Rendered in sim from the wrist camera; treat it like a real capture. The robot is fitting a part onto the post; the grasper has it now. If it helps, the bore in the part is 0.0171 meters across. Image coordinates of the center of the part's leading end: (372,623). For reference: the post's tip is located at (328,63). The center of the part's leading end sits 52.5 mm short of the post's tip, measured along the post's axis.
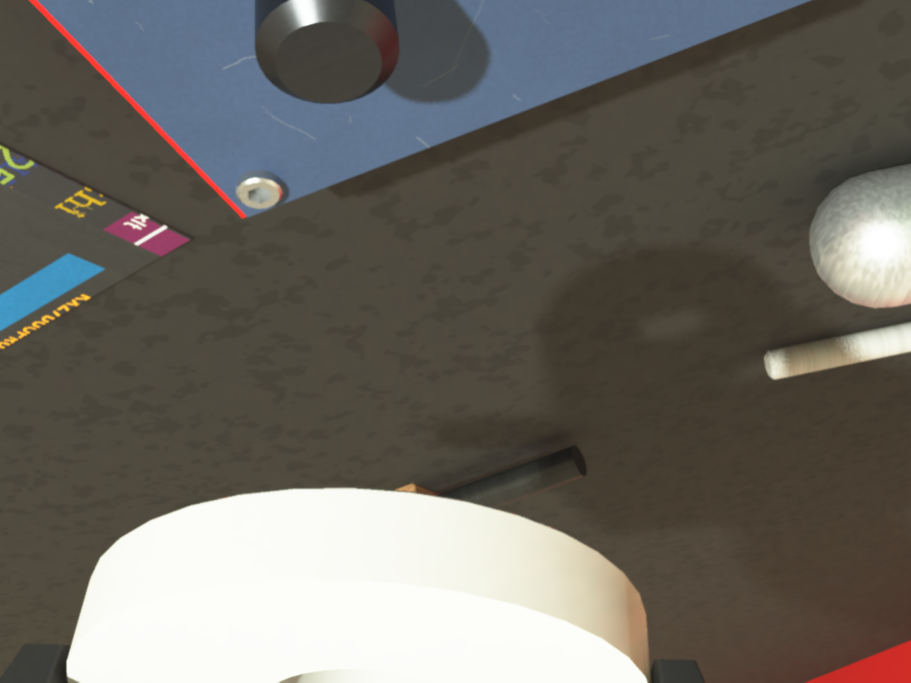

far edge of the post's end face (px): (331,102)
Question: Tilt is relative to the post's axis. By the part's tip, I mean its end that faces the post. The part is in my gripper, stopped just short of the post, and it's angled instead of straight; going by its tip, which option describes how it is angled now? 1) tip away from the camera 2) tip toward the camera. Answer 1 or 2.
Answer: 1
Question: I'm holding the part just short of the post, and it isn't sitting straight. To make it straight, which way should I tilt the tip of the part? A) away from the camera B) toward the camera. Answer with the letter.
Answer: B
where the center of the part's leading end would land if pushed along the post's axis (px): (343,192)
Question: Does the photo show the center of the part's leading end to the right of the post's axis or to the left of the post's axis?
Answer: right
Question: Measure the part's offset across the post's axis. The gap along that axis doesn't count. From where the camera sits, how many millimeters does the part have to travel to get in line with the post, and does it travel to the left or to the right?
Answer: 1 mm, to the left
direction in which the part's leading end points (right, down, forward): [0.01, -0.76, 0.65]
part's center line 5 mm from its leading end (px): (367,678)
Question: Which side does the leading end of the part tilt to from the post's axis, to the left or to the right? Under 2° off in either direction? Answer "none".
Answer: right
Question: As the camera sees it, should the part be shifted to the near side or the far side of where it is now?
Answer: the near side
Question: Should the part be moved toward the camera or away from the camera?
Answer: toward the camera
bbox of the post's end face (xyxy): [275, 21, 381, 102]
